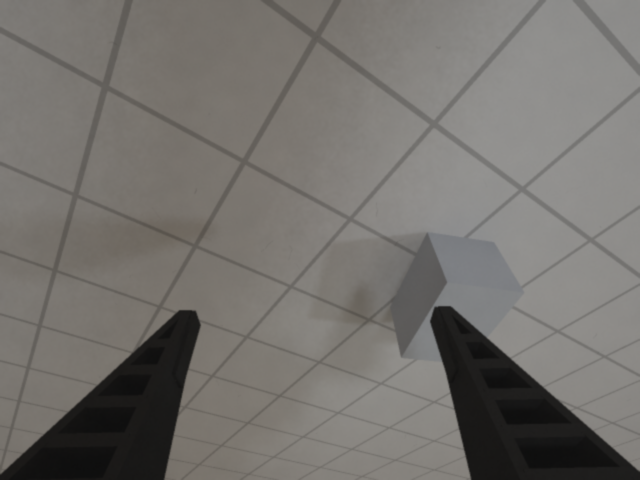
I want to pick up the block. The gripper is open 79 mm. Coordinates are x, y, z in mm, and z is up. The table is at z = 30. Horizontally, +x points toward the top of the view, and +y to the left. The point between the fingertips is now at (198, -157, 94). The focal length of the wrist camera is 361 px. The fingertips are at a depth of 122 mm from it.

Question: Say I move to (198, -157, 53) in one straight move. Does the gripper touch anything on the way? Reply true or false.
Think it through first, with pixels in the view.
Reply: Path of the gripper's tip: (315, 315) to (314, 239)
Height above the table: 64 mm to 23 mm
Nothing is in the way.
Answer: false

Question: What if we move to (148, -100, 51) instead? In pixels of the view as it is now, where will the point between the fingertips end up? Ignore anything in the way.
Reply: (205, 312)

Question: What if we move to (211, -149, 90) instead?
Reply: (290, 280)

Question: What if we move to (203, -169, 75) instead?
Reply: (347, 266)

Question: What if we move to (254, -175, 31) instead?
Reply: (359, 86)

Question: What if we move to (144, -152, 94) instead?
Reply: (305, 394)

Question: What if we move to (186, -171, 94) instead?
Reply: (353, 337)

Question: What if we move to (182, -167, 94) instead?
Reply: (341, 342)

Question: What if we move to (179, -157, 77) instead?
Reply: (315, 314)
